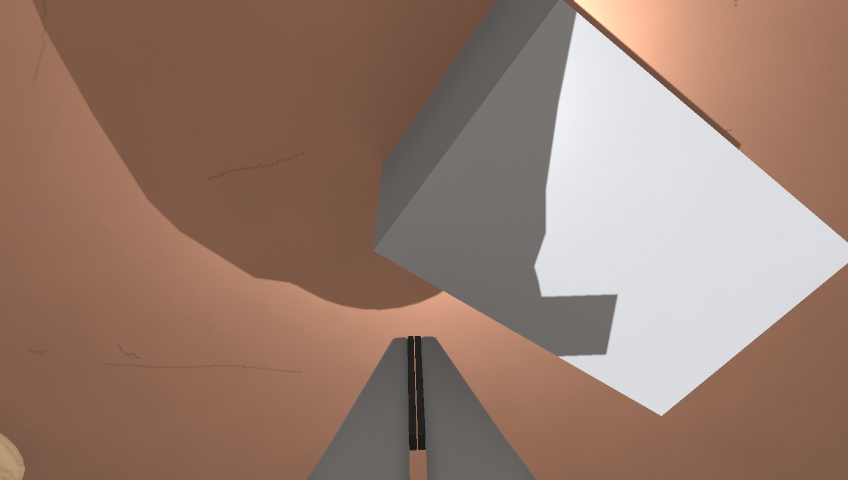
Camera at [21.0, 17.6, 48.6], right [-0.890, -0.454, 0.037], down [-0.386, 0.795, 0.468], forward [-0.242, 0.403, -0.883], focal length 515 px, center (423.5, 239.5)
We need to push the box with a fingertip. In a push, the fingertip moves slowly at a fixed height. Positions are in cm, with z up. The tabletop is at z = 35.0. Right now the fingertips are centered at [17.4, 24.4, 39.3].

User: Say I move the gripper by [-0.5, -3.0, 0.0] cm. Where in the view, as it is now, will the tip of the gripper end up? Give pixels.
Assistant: [501, 247]

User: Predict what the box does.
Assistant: It slides, and turns clockwise by about 15° (seen from above).

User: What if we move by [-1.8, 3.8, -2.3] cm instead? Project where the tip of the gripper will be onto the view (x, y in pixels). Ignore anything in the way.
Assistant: [410, 401]

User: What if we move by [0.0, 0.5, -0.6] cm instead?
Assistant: [403, 343]

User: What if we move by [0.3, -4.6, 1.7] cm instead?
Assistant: [525, 203]

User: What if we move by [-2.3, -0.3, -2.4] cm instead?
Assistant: [492, 307]

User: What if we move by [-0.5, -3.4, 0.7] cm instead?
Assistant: [516, 248]
